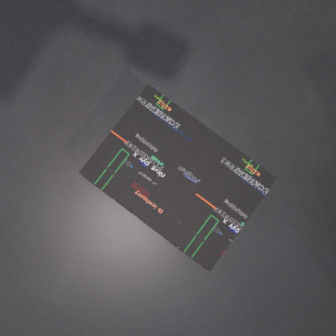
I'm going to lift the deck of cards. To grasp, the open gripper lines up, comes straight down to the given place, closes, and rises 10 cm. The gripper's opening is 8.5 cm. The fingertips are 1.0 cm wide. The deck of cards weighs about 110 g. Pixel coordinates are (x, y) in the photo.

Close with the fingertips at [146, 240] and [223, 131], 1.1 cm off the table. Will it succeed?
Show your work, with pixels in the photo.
Way in: clear.
The fingers overlap it by 0.9 cm from their tips.
Width at the pads: 6.9 cm
Once gripped, the pads press on it head-on.
Weight: about 110 g
Center of mass: [175, 177], 0.8 cm horizontally from the middle of where it's gripped
The pads can hold that.
Answer: Yes
